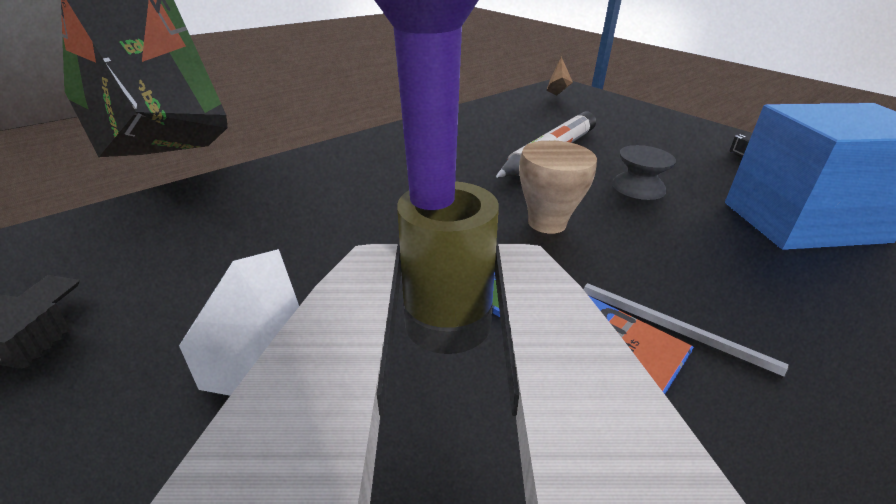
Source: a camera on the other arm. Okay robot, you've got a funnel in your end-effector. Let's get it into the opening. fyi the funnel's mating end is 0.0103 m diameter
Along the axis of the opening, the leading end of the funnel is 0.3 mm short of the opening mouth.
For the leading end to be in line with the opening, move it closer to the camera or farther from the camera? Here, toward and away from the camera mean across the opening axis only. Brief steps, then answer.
Leading end at (432, 198), opening at (447, 204)
Gap along the axis ≈ 0.3 mm
Pushed straight in, it lands at (432, 199)
Its miss has a component of 4.9 px farther from the camera
Scale that way ≈ 2.67 px/mm
Offset = 4.9 / 2.67 = 1.8 mm
So: closer

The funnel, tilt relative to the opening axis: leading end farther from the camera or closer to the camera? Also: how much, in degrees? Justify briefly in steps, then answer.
If it were straight, the funnel would be seen about 61° from end-on
It's seen about 60° from end-on
Its rear end leans 61 - 60 = 1° closer to the camera, so its leading end points farther from the camera
So: 1° farther

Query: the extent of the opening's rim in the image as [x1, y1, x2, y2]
[414, 188, 481, 221]

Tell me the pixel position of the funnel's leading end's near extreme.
(432, 209)

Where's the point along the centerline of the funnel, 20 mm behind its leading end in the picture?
(429, 90)

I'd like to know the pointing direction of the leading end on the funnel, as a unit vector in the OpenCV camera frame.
[0.00, 0.81, 0.59]

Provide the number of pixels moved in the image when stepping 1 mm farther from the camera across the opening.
2.7

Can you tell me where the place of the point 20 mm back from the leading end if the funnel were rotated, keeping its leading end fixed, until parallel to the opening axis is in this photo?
(430, 89)
